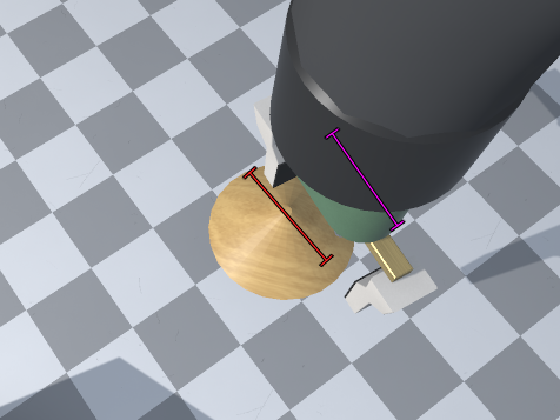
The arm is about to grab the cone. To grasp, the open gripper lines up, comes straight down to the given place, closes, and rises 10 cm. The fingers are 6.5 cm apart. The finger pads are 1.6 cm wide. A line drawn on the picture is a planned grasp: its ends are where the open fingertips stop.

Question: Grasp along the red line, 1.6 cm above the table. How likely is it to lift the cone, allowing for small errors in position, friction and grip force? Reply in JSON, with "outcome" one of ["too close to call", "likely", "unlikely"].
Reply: {"outcome": "unlikely"}
